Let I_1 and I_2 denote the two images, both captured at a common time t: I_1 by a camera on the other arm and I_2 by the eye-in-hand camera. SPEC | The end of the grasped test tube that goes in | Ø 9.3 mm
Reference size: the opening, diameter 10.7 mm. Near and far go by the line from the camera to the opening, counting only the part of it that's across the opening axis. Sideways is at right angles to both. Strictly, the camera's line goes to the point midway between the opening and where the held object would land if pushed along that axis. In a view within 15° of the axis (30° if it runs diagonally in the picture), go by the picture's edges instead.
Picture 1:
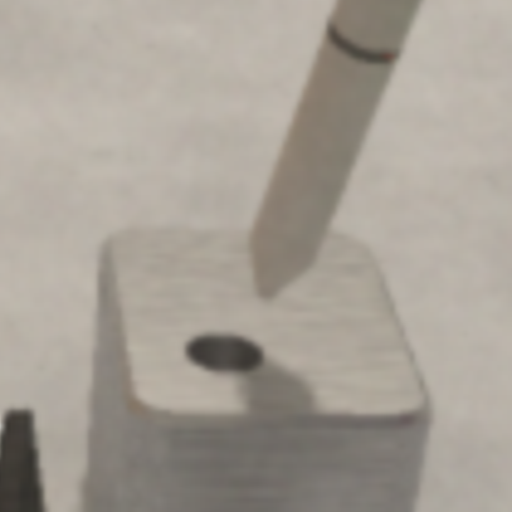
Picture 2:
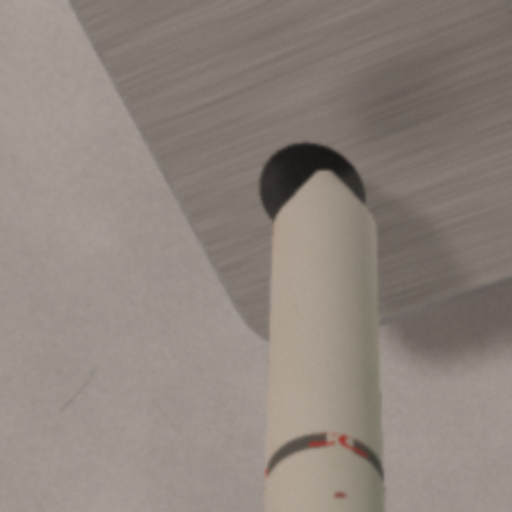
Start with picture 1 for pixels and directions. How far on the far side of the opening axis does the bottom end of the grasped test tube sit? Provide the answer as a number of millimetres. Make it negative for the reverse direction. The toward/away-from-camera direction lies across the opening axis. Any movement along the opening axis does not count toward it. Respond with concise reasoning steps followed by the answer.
Picture 1: tip at (264, 294), opening at (224, 353)
Picture 2: tip at (324, 180), opening at (312, 193)
Let g be the gap along the axis, d the offset away from picture 1's camera, and s the offset to the right in picture 1
s ≈ 4.4 mm
In picture 1 it looks 8.3 mm out along the axis: 0.86 g + 0.5 d = 8.3
In picture 2 it looks -1.6 mm out along the axis: 0.5 g - 0.63 d - 0.6 s = -1.6
Solving: g = 7.3 mm, d = 4.1 mm
=> 4.1
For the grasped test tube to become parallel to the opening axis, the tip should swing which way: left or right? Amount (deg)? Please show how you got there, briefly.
Tip at (264, 294)
30 mm back along its center line: (333, 117)
If it were straight, that would be at (288, 84)
The difference has a component of 47.8 px right
At about 8.06 px/mm, that's 47.8 / 8.06 = 5.9 mm
Its back end leans asin(5.9 / 30) = 11° that way, so its tip points left
=> 11° right
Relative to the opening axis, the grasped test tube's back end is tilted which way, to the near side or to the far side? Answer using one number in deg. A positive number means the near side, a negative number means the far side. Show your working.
If it were straight, the grasped test tube would be seen about 62° from end-on
It's seen about 51° from end-on
Its back end leans 62 - 51 = 11° to the near side, so its tip points to the far side
=> 11
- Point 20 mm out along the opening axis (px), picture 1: (238, 218)
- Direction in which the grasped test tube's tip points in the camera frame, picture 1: [-0.30, 0.67, 0.68]
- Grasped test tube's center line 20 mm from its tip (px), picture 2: (324, 311)
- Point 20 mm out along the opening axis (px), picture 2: (256, 290)
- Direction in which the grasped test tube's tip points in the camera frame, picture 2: [0.00, -0.71, 0.71]
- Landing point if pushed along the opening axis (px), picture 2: (343, 147)
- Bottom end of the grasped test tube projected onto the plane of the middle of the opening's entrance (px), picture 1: (259, 341)
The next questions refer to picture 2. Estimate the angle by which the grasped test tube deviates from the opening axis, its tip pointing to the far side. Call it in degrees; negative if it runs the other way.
0
